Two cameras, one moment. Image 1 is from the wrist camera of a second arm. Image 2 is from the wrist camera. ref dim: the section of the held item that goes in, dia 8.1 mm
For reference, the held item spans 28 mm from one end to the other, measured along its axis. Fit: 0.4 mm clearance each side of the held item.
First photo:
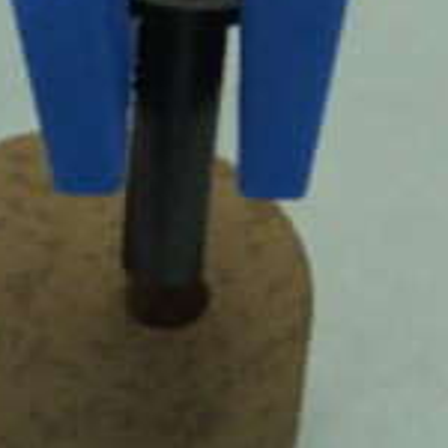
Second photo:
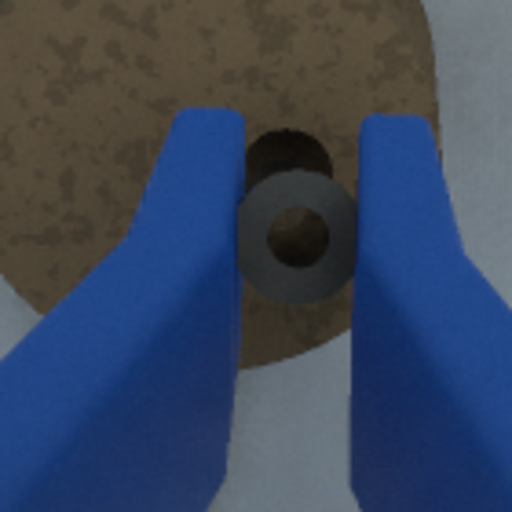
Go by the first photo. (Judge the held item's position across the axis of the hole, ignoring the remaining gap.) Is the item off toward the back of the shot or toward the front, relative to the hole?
Toward the front
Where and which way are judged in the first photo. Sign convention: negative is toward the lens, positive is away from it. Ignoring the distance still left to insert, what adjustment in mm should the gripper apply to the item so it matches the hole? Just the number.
0.8
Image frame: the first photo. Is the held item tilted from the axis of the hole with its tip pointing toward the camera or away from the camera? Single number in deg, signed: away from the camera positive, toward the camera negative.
-20
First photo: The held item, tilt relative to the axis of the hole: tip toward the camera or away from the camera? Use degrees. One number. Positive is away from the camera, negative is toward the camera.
-20
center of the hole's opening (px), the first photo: (166, 295)
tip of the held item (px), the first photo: (161, 265)
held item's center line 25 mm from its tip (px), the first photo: (183, 22)
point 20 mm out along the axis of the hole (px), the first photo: (163, 156)
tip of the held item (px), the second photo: (280, 203)
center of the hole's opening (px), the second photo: (286, 170)
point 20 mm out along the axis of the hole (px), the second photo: (278, 267)
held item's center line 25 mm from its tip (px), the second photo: (296, 233)
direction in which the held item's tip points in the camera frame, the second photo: [-0.01, -0.06, 1.00]
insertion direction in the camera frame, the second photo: [0.08, -0.40, 0.91]
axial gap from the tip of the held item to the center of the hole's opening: 5.7 mm
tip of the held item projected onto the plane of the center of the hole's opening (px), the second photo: (283, 177)
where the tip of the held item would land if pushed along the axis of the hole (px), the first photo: (162, 301)
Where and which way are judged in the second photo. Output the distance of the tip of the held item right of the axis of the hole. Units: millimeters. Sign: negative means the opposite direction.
-0.3
